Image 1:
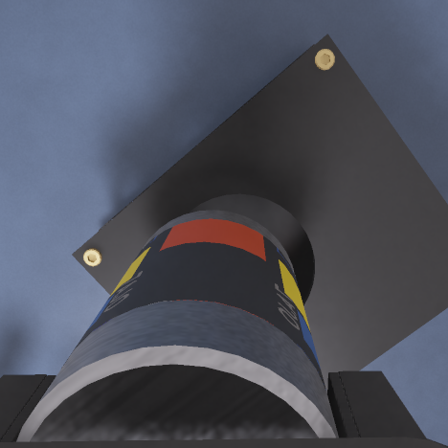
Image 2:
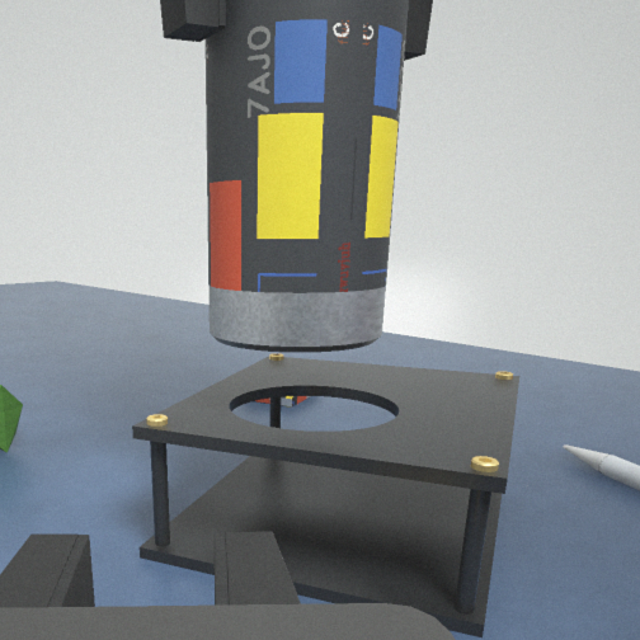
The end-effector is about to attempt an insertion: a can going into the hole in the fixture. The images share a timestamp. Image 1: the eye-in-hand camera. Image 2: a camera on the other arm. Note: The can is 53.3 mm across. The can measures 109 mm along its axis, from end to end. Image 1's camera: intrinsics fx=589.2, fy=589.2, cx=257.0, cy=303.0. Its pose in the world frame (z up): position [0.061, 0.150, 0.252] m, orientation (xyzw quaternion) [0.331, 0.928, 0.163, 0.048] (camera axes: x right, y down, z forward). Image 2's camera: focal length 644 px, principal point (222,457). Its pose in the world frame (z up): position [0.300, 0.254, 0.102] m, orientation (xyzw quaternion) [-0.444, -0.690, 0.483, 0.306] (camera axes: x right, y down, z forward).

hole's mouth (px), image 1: (239,270)
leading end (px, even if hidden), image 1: (214,289)
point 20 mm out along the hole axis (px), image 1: (238,287)
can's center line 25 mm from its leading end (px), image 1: (210,316)
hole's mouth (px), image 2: (312,405)
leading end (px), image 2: (294,337)
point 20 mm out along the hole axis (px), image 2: (315,345)
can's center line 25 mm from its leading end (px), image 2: (297,253)
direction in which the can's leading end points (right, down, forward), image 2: [0.01, 0.94, 0.35]
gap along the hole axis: 23.1 mm
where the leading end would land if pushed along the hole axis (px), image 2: (292,408)
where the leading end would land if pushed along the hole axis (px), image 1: (217,269)

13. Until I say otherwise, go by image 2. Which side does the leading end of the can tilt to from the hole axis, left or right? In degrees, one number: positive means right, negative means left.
0

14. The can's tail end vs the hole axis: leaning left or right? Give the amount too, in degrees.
0°

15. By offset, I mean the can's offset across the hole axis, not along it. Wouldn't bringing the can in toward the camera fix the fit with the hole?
No
